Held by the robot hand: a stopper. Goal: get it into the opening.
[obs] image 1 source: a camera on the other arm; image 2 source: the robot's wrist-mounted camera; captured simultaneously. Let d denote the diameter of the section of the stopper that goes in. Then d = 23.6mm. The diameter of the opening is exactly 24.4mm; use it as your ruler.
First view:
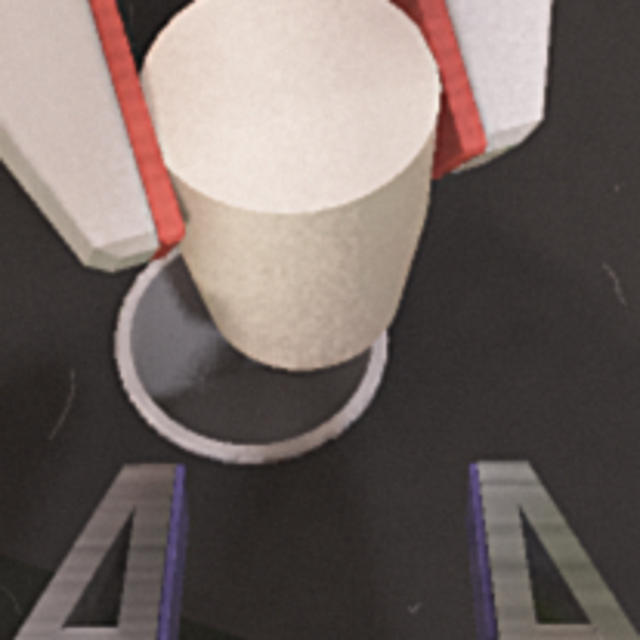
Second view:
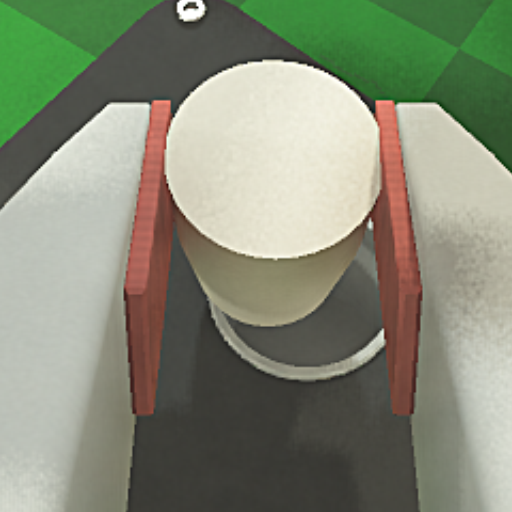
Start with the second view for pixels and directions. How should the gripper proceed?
Tilt the stopper's back end 3 deg farther from the camera, pivoting on its leading end. Move the stopper 5.4 mm right. Then push it straight in.
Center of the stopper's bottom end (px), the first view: [303, 285]
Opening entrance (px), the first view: [251, 336]
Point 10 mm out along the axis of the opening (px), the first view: [249, 285]
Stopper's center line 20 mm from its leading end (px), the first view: [294, 162]
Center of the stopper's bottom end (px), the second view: [267, 258]
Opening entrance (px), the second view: [306, 282]
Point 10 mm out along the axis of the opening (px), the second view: [308, 250]
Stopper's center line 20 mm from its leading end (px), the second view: [271, 193]
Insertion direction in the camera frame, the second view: [0.00, 0.55, 0.84]
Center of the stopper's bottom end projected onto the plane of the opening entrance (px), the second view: [267, 280]
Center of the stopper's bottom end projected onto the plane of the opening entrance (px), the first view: [303, 322]
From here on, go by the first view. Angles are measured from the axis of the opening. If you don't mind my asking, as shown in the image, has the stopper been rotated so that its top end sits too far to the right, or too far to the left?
Its top end sits 3° too far to the left.
